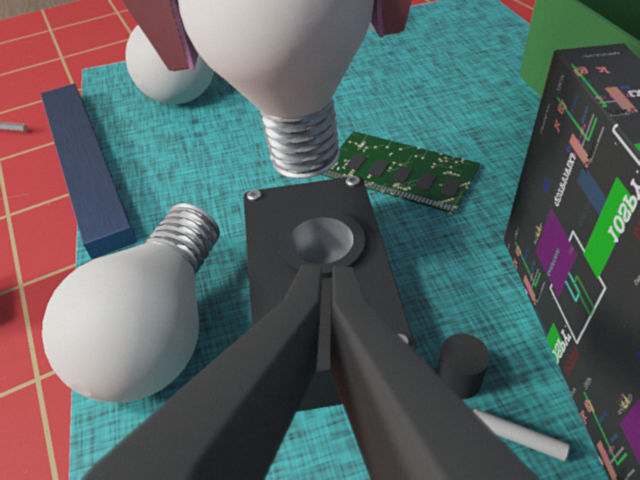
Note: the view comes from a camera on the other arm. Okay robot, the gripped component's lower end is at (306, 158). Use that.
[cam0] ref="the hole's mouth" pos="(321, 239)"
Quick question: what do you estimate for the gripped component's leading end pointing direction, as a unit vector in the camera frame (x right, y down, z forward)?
[0.13, 0.69, 0.71]

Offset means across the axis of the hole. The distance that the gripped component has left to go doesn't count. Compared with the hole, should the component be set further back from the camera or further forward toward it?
Further forward

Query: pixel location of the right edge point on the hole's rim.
(352, 236)

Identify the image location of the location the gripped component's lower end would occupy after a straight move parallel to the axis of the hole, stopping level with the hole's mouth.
(314, 238)

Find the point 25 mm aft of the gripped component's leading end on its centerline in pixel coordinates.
(295, 98)

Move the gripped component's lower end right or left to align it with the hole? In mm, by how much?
Right, 3 mm

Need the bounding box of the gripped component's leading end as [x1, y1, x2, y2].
[274, 139, 337, 178]

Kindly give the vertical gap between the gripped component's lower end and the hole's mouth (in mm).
43 mm

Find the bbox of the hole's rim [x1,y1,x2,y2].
[289, 217, 353, 263]

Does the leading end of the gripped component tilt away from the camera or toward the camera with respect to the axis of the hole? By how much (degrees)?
Toward, 1°
